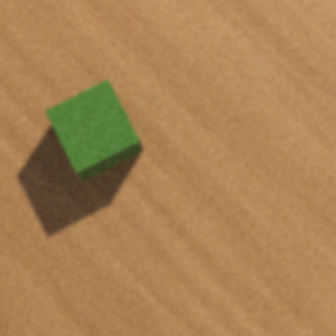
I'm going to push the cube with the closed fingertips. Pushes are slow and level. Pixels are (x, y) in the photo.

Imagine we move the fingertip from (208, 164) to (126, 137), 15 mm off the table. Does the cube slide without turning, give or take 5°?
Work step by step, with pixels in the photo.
In the photo, it goes mostly left.
The center of mass is at (95, 131).
The push's line passes through the center of mass.
Pushing left, through the center of mass, slides it with almost no turn.
Answer: Yes
